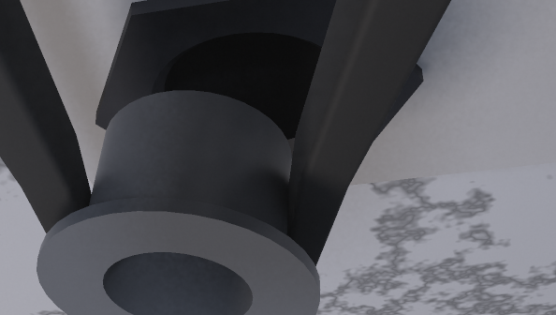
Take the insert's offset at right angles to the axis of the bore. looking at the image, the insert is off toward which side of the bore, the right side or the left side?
the left side

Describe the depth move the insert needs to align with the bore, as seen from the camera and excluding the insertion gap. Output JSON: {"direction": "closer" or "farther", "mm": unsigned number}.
{"direction": "farther", "mm": 1.7}

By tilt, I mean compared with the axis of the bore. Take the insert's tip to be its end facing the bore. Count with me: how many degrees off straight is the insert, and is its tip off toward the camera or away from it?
4 degrees, away from the camera.

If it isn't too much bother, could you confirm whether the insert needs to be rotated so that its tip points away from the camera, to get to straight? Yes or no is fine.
No

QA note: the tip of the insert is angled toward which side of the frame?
Right
